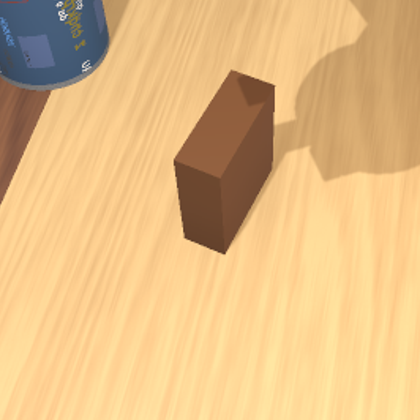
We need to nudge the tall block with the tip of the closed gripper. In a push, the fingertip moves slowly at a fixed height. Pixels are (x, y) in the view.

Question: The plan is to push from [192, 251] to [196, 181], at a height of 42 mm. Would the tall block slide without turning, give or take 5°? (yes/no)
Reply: no
